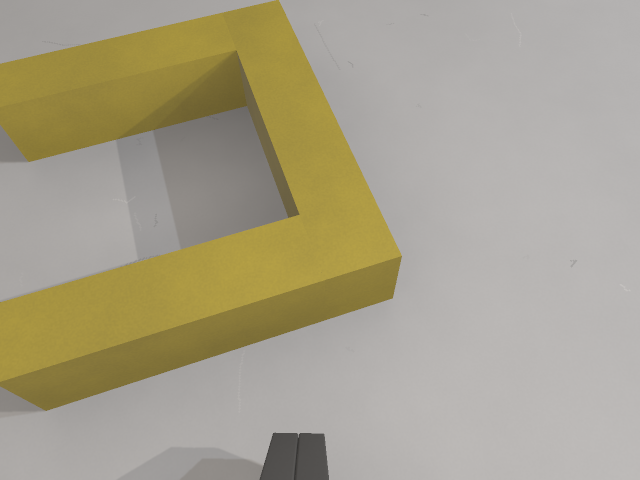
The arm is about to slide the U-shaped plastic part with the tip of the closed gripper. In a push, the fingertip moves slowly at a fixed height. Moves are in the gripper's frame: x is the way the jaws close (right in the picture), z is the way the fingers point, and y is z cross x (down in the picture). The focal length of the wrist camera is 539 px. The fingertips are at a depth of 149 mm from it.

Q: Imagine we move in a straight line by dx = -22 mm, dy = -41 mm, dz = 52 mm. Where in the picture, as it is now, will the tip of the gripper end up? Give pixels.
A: [240, 247]

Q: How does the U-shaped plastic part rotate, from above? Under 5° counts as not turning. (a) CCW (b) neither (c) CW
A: b
